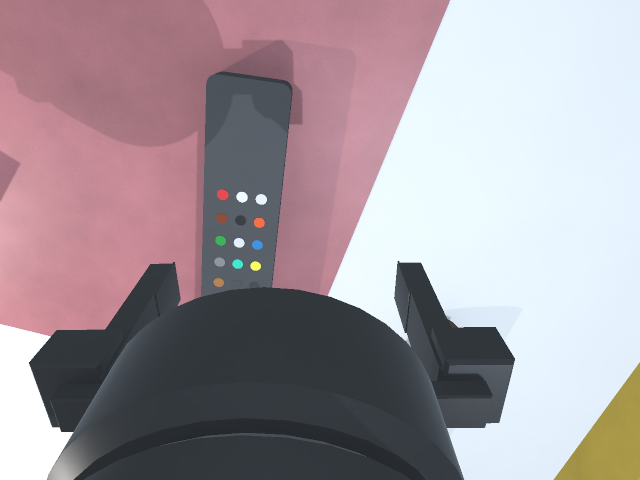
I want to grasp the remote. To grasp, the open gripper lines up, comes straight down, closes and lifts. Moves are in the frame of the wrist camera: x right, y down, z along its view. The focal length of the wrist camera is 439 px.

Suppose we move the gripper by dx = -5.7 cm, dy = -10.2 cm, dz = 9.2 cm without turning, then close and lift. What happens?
A finger hits the remote on the way in.

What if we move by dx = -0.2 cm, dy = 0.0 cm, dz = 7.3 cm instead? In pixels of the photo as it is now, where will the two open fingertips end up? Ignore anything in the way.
[217, 268] and [368, 267]

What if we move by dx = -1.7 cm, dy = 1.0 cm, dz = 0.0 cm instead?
[132, 307] and [350, 306]
